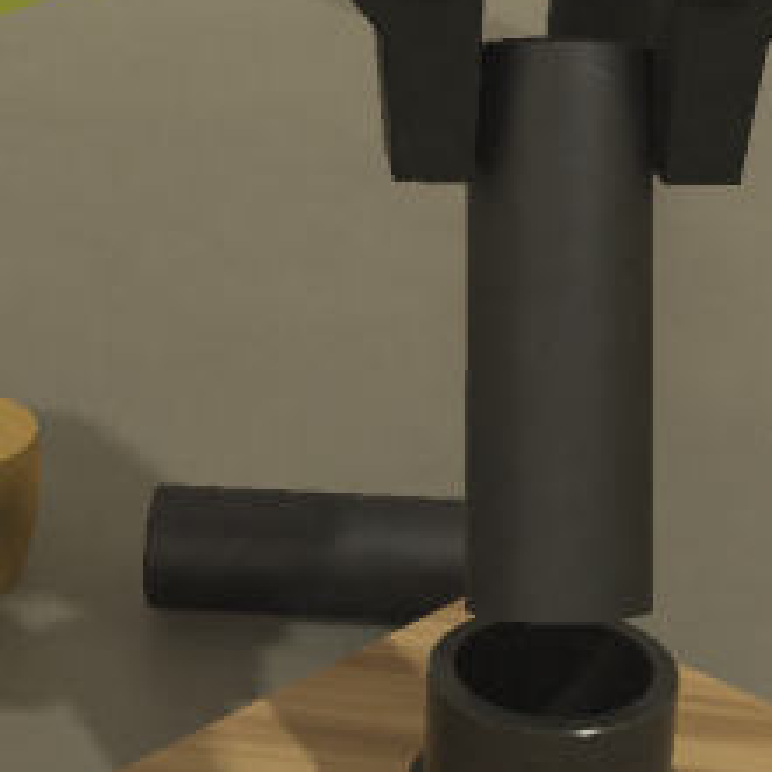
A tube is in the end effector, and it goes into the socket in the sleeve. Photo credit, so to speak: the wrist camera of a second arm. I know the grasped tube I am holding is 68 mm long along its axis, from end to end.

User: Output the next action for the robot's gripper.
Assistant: Swing the tube's tail end 4 deg right and 20 deg towards the camera, pivoting on its tip. Move the tube 1.1 mm towards the camera. Then slide it straight in.
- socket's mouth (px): (553, 665)
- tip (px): (559, 609)
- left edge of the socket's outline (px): (453, 658)
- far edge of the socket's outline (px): (557, 617)
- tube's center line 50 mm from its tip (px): (559, 191)
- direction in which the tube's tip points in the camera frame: [0.00, 1.00, -0.06]
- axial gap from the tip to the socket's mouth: 6.9 mm
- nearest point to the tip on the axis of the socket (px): (557, 613)
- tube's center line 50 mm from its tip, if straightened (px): (585, 210)
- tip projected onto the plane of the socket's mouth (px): (555, 660)
